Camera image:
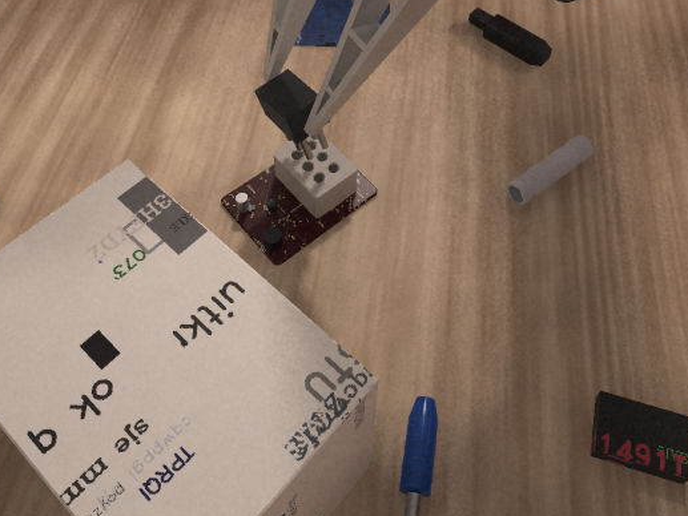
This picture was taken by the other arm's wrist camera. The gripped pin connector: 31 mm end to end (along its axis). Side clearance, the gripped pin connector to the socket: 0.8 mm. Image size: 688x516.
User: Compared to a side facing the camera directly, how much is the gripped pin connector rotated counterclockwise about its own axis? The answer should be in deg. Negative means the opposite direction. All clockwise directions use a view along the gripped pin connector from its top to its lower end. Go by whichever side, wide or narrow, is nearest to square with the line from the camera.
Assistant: 17

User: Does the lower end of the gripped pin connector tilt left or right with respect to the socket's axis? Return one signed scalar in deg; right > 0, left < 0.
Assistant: 14

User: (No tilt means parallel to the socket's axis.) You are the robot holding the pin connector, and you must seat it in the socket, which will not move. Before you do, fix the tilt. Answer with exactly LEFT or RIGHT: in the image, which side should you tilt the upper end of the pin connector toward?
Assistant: RIGHT

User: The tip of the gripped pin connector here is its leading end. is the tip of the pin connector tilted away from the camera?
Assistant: no

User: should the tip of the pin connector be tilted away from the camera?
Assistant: yes

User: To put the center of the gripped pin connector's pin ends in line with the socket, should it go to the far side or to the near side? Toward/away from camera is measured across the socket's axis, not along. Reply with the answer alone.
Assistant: near side

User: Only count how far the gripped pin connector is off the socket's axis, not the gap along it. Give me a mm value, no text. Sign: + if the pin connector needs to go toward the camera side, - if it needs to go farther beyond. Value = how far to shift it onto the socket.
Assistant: 3
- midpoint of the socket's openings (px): [314, 161]
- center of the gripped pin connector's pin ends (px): [307, 142]
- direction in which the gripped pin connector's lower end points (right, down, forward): [0.18, 0.71, 0.68]
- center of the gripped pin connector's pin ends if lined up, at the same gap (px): [314, 147]
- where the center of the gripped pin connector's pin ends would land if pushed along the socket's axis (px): [308, 156]
